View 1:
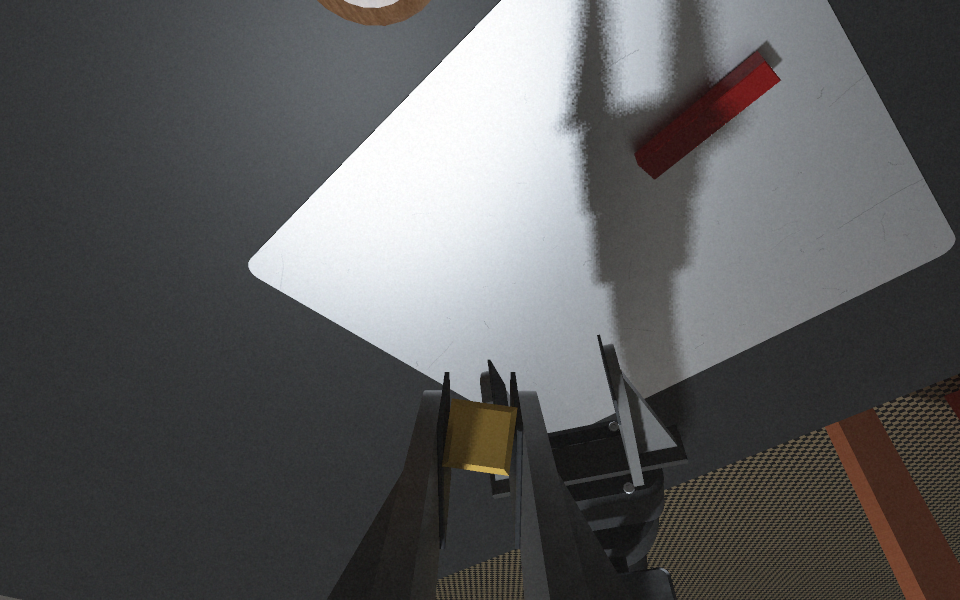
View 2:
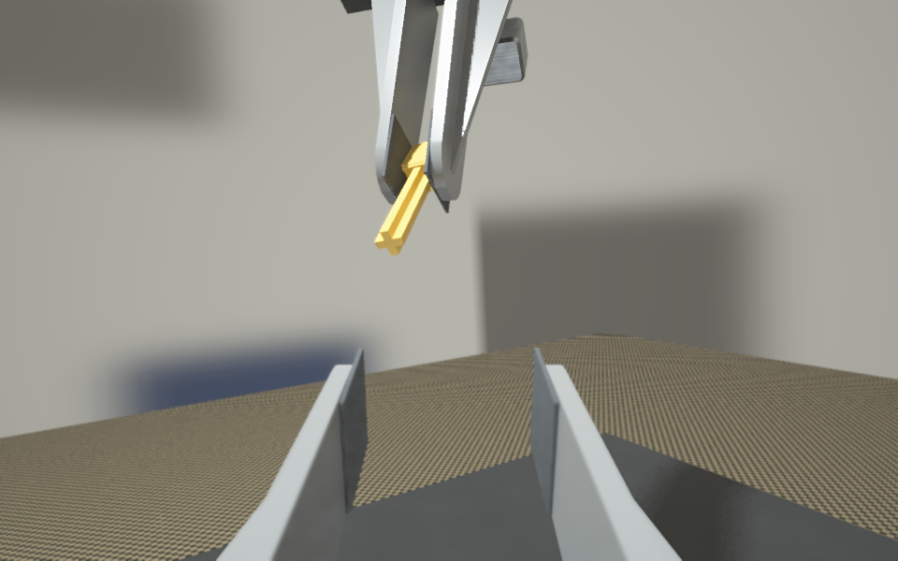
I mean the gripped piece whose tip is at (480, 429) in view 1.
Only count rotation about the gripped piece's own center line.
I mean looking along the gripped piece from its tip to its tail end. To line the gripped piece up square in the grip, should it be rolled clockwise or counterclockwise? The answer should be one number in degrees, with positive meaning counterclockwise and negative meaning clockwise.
-8

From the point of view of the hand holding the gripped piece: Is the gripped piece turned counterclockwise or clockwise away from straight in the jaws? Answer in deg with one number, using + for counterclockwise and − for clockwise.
-8

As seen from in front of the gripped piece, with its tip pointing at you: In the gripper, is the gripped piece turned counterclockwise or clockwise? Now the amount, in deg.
8° counterclockwise
